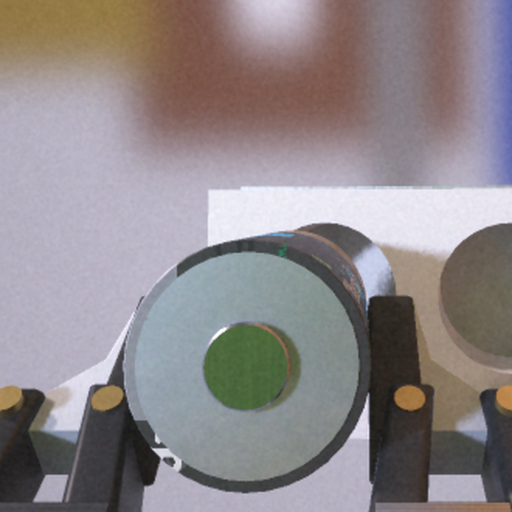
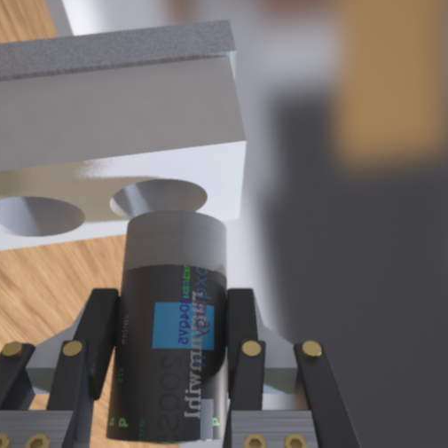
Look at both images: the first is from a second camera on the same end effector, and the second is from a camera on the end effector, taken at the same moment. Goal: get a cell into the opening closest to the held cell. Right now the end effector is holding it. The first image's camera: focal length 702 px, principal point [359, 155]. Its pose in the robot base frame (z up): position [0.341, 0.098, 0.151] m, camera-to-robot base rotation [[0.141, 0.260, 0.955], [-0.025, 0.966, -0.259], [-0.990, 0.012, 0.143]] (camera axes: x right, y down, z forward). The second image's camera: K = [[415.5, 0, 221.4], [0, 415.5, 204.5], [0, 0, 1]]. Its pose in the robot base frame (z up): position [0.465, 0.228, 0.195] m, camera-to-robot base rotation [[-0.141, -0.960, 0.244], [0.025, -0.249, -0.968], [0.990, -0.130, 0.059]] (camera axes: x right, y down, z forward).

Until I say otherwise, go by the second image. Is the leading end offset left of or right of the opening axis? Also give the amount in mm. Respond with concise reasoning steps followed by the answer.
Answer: Leading end at [177, 229], opening at [159, 202]
Gap along the axis ≈ 11.3 mm
Pushed straight in, it lands at [174, 198]
Its miss has a component of 14.7 px right
Scale that way ≈ 2.91 px/mm
Offset = 14.7 / 2.91 = 5.1 mm
So: Right, 5.1 mm
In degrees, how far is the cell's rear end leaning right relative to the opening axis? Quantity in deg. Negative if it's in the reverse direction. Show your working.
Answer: Leading end at [177, 229]
50 mm back along its center line: [169, 392]
If it were straight, that would be at [194, 390]
The difference has a component of 25.3 px left
At about 3.55 px/mm, that's 25.3 / 3.55 = 7.1 mm
Its rear end leans asin(7.1 / 50) = 8° that way, so its leading end points right
So: -8
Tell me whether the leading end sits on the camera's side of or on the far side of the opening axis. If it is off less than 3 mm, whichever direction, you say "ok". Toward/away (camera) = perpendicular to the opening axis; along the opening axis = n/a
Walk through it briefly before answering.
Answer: The second image: leading end at [177, 229], opening at [159, 202]
The first image: leading end at [291, 305], opening at [324, 294]
Let g be the gap along the axis, d the offset away from the second image's camera, and s the offset to the right in the second image
s ≈ 5.1 mm
In the second image it looks 9.4 mm out along the axis: 0.9 g + 0.43 d - 0.01 s = 9.4
In the first image it looks -1.5 mm across the axis (down is positive): -0.83 d - 0.56 s = -1.5
Solving: g = 11.3 mm, d = -1.6 mm
So: ok
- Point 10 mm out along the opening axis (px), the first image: [316, 299]
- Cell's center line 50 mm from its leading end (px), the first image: [258, 349]
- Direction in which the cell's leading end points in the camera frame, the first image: [0.00, 0.08, 1.00]
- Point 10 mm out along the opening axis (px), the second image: [162, 228]
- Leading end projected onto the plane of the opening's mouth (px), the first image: [303, 299]
